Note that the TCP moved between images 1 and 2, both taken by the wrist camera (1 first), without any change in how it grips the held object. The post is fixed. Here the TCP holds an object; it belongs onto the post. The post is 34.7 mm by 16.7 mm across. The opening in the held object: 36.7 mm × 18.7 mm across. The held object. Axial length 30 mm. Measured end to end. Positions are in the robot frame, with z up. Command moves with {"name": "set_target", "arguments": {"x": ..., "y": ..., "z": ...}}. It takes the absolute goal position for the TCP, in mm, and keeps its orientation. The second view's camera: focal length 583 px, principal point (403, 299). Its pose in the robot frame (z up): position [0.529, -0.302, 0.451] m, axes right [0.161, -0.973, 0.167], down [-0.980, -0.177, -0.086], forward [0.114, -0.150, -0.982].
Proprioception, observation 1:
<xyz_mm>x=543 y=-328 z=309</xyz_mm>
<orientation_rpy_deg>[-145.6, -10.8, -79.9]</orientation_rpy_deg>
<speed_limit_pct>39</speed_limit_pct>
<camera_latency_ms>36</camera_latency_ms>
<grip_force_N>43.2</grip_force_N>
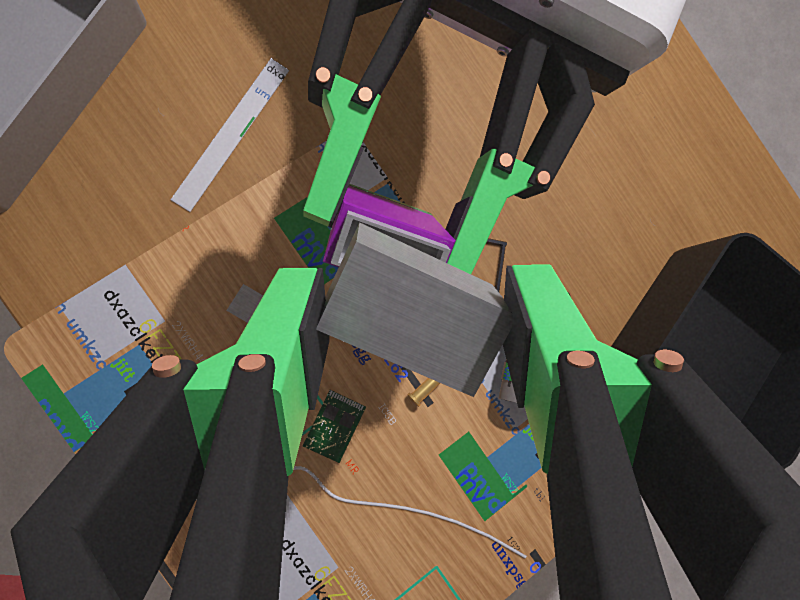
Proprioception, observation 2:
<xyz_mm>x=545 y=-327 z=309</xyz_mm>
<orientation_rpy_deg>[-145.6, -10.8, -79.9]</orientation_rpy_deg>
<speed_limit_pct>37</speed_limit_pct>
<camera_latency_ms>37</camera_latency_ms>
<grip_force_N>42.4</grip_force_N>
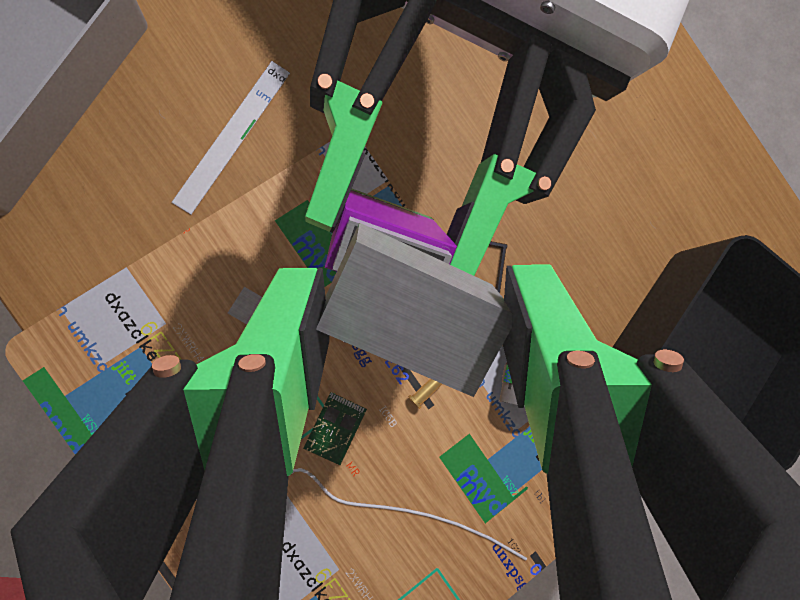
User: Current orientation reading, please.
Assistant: [-145.6, -10.8, -79.9]
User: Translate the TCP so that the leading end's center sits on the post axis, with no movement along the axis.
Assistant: {"name": "set_target", "arguments": {"x": 546, "y": -324, "z": 309}}
